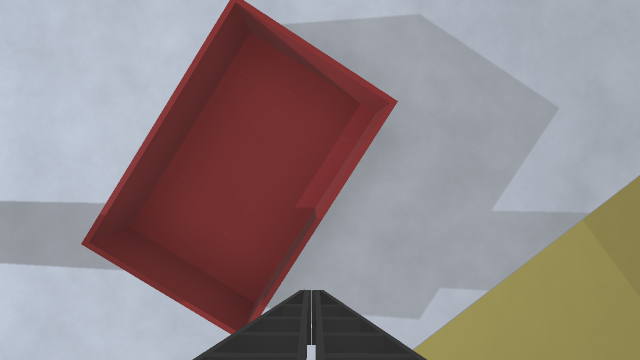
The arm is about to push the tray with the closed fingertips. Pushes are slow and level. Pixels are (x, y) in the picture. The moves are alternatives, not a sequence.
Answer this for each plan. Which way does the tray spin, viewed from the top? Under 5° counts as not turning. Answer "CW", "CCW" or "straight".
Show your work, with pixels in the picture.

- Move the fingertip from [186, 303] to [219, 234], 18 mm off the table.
Center of mass: [249, 171]
The line of the push goes through the center of mass.
That leaves almost no lever to turn it.
Answer: straight

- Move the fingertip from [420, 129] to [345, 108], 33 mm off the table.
Center of mass: [249, 171]
Looking along the push, its line passes 67 mm right of the center of mass.
Pushing on the right turns it counterclockwise.
Answer: CCW

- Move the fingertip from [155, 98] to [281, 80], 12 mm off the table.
Center of mass: [249, 171]
Looking along the push, its line passes 69 mm left of the center of mass.
Pushing on the left turns it clockwise.
Answer: CW

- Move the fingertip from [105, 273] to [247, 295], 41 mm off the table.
Center of mass: [249, 171]
Looking along the push, its line passes 92 mm right of the center of mass.
Pushing on the right turns it counterclockwise.
Answer: CCW

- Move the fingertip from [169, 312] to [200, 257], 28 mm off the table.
Center of mass: [249, 171]
Looking along the push, its line passes 1 mm right of the center of mass.
That leaves almost no lever to turn it.
Answer: straight

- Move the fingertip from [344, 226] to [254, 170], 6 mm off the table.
Center of mass: [249, 171]
Looking along the push, its line passes 1 mm right of the center of mass.
That leaves almost no lever to turn it.
Answer: straight

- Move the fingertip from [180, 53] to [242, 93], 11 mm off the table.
Center of mass: [249, 171]
Looking along the push, its line passes 50 mm left of the center of mass.
Pushing on the left turns it clockwise.
Answer: CW

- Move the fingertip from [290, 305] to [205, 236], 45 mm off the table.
Center of mass: [249, 171]
Looking along the push, its line passes 54 mm left of the center of mass.
Pushing on the left turns it clockwise.
Answer: CW
